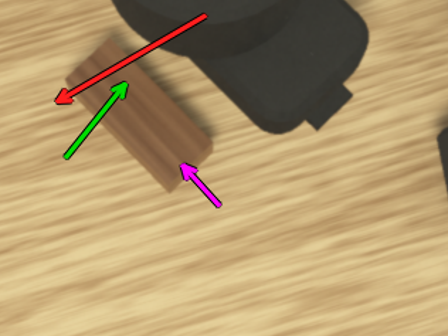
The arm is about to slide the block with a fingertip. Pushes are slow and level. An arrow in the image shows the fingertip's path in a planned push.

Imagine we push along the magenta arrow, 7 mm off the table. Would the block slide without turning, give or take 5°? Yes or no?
Yes
